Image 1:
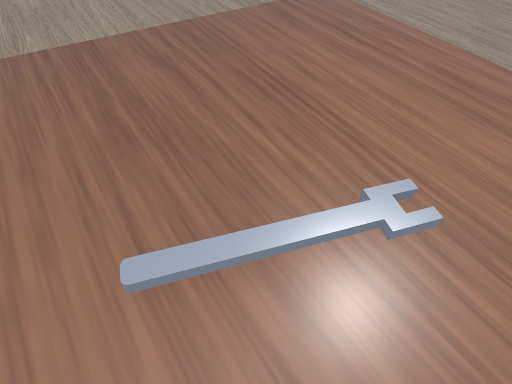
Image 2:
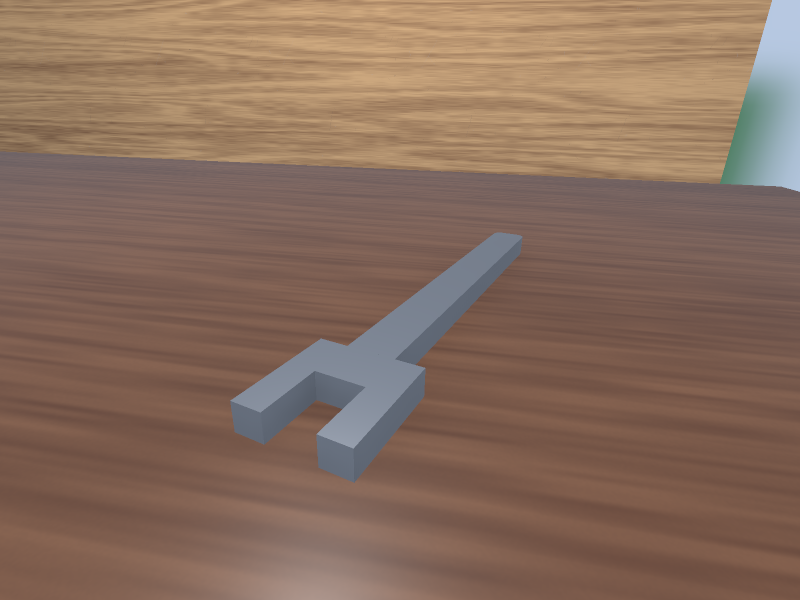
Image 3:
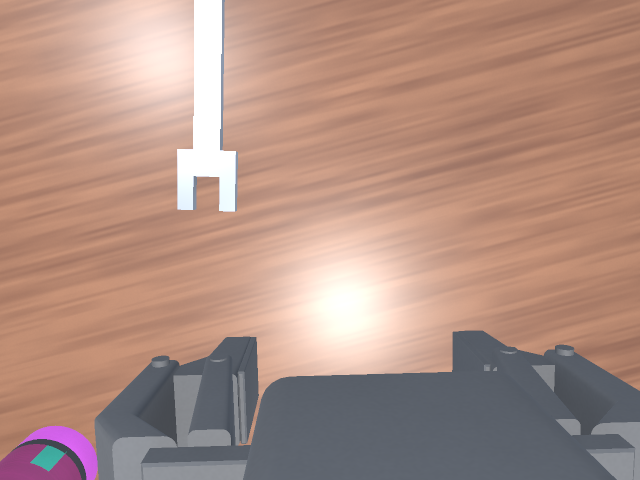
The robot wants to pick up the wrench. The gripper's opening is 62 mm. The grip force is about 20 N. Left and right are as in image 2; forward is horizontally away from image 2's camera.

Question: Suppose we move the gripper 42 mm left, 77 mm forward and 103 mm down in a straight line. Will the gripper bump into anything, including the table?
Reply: No.
